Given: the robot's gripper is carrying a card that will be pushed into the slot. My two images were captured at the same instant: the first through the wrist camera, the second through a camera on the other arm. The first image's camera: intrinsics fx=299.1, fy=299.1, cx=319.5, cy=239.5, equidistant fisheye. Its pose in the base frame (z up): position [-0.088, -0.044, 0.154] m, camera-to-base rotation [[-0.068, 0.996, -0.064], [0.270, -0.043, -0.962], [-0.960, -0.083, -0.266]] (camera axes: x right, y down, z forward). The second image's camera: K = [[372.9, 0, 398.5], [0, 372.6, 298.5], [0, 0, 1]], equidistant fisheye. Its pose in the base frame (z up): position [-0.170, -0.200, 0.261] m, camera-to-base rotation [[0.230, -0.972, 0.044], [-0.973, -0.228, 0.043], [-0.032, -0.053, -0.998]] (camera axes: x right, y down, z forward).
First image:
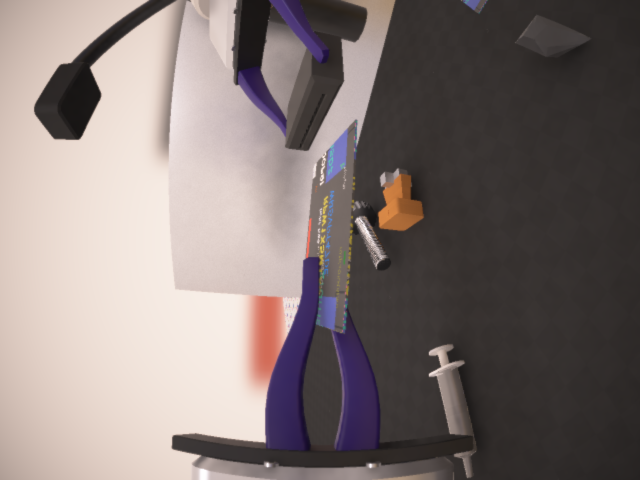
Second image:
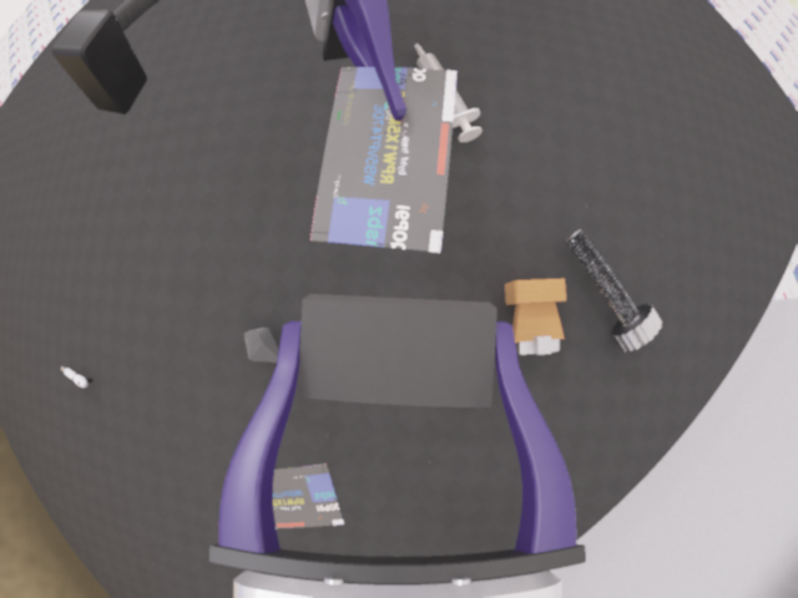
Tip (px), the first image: (332, 145)
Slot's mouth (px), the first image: (310, 124)
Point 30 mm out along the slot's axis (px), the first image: (309, 171)
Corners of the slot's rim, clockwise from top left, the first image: (322, 96), (324, 96), (301, 147), (299, 147)
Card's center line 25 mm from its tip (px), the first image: (328, 192)
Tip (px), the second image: (373, 246)
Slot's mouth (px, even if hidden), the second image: (407, 299)
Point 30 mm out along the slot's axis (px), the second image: (411, 222)
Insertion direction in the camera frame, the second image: [-0.05, 1.00, -0.07]
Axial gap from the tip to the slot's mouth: 22 mm
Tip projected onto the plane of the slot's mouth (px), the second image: (370, 299)
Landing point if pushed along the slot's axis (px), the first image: (331, 111)
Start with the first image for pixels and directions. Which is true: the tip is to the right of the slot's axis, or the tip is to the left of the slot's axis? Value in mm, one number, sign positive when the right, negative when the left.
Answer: 11
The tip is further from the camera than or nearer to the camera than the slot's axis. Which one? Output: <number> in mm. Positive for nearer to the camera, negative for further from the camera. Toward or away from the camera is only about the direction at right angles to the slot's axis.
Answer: 12
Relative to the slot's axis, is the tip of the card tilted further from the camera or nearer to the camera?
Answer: Nearer
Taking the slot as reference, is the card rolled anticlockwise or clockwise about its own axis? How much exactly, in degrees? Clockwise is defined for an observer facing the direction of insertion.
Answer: 4.4° clockwise
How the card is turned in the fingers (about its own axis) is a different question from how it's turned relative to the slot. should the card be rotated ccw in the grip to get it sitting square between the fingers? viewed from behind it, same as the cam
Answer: yes
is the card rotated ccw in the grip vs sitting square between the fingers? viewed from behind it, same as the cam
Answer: no
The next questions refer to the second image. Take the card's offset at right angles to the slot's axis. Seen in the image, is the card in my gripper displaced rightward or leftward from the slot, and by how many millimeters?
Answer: Leftward, 14 mm
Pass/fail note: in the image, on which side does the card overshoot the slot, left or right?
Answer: Left
